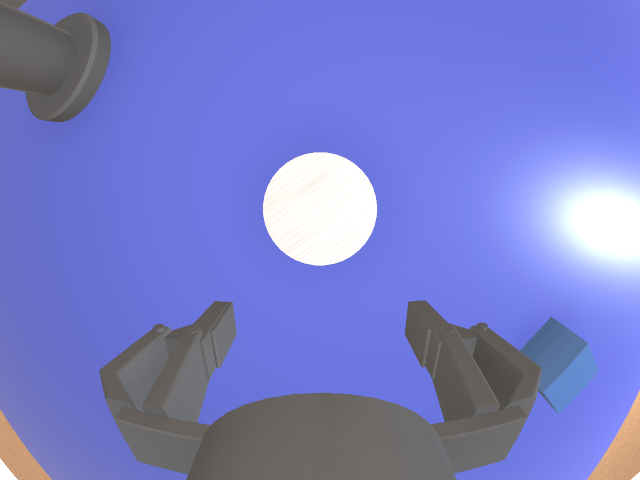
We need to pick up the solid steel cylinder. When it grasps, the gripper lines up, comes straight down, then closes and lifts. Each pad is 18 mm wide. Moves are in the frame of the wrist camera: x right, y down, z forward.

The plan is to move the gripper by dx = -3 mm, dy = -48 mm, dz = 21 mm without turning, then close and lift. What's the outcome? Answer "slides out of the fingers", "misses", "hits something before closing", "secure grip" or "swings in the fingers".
secure grip
